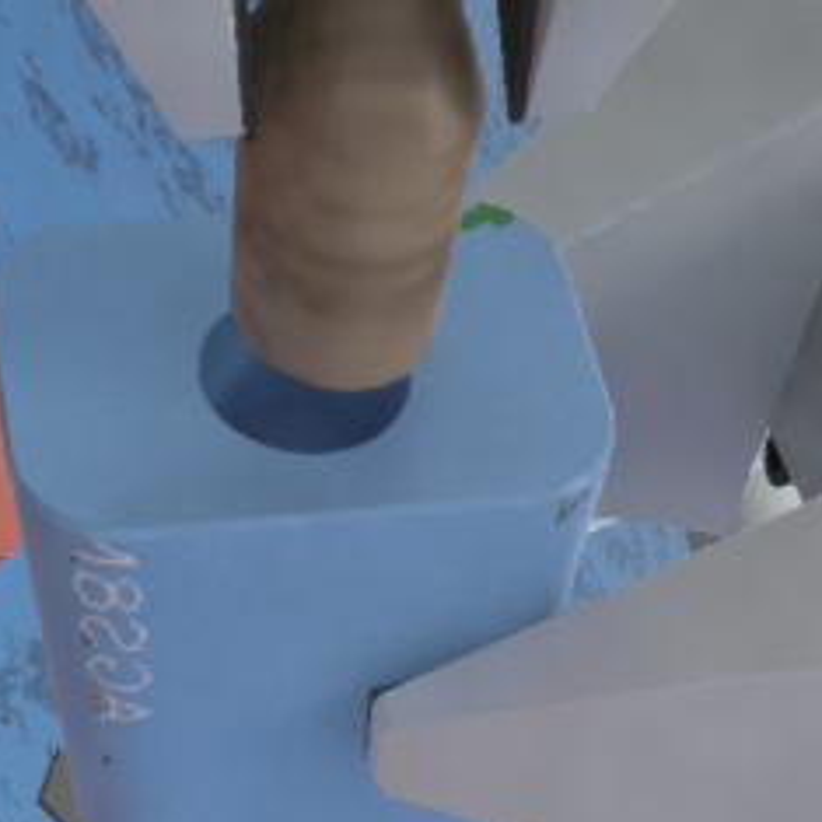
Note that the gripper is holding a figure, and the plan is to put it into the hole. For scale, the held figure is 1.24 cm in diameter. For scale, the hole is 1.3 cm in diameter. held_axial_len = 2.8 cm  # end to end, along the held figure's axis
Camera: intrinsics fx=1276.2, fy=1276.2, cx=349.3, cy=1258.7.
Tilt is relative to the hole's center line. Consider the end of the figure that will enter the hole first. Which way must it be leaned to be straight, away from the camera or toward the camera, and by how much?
Toward the camera, 2°

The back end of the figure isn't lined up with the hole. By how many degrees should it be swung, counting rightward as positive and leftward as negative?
-4°

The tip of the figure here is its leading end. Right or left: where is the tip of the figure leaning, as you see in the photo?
left

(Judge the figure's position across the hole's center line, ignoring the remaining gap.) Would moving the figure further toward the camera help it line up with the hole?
Yes

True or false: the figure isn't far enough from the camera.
False

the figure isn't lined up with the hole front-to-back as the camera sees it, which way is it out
back, away from the camera

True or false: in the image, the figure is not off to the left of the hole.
True
